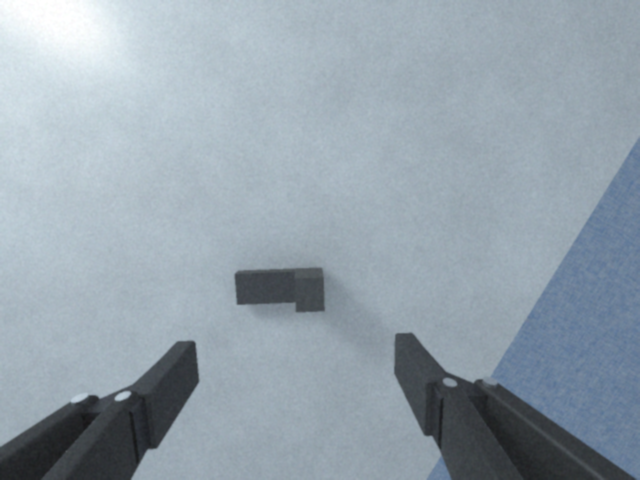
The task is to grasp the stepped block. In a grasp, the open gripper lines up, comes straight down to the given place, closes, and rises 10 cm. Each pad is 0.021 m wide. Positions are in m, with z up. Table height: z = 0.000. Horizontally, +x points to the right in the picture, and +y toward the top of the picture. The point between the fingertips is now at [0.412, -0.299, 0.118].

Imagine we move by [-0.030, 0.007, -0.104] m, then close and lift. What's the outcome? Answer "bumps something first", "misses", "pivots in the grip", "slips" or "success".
success
